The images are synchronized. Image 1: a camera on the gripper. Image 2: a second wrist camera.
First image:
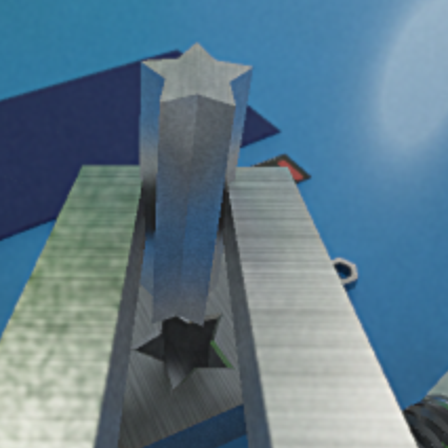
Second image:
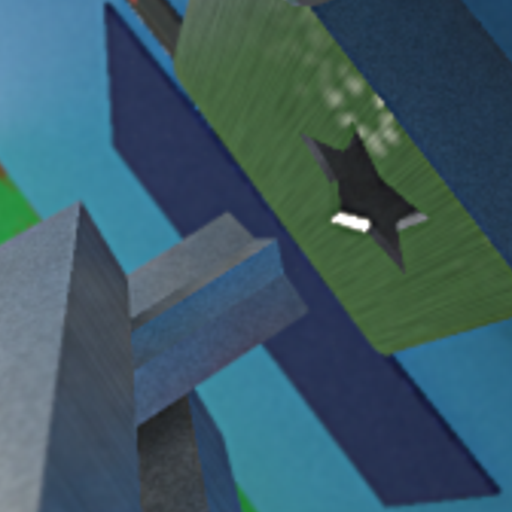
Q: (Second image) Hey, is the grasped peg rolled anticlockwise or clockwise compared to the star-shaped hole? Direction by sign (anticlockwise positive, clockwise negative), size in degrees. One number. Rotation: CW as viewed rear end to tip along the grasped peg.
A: -25
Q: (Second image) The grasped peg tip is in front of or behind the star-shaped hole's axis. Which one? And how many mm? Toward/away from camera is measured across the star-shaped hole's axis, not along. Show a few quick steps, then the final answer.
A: The second image: tip at [264, 268], star-shaped hole at [361, 194]
The first image: tip at [177, 295], star-shaped hole at [183, 343]
Let g be the gap along the axis, d the offset away from the second image's camera, and s the offset downward in the second image
s ≈ 1.2 mm
In the second image it looks 17.4 mm out along the axis: 0.91 g + 0.42 d = 17.4
In the first image it looks 11.0 mm out along the axis: 0.56 g + 0.77 d - 0.32 s = 11.0
Solving: g = 18.5 mm, d = 1.3 mm
Answer: Behind, 1.3 mm
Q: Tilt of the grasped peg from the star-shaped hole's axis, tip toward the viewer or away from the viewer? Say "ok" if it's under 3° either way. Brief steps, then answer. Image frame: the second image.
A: If it were straight, the grasped peg would be seen about 73° from end-on
It's seen about 68° from end-on
Its rear end leans 73 - 68 = 5° toward the viewer, so its tip points away from the viewer
Answer: Away
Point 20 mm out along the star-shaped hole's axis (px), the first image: [184, 294]
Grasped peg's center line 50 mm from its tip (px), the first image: [191, 136]
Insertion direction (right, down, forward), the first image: [0.00, 0.78, 0.63]
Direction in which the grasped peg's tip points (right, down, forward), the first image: [-0.04, 0.73, 0.68]
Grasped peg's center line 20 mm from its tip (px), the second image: [155, 339]
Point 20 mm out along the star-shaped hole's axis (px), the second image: [254, 265]
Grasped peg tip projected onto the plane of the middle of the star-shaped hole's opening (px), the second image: [362, 203]
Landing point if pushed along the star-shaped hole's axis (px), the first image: [177, 339]
